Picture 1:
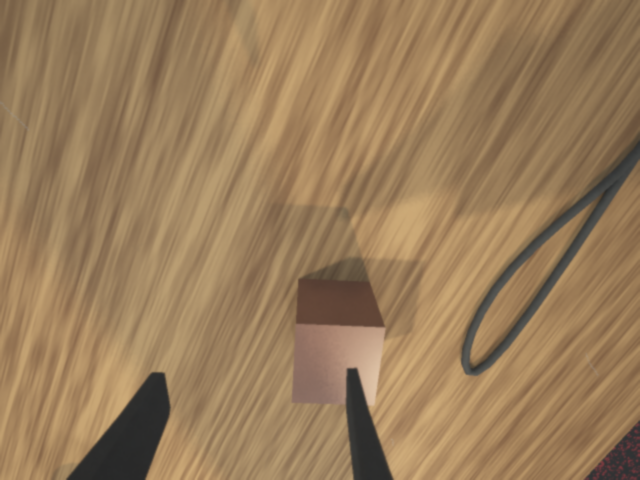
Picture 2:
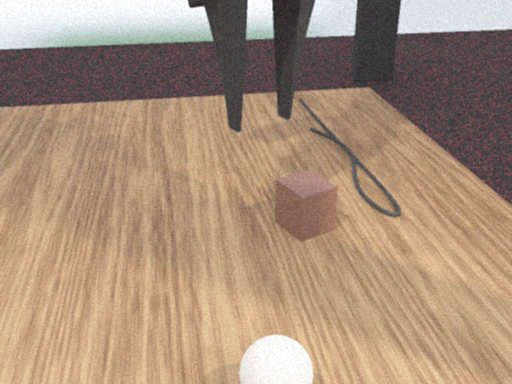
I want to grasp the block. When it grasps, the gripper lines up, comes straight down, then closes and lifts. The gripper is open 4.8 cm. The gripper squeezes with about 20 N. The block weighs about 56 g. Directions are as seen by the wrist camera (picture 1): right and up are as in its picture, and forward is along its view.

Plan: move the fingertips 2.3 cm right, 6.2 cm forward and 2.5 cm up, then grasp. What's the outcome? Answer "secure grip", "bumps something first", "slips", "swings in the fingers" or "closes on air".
closes on air

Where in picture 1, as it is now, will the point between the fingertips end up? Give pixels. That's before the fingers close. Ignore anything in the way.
[334, 274]

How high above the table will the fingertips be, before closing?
2.6 cm
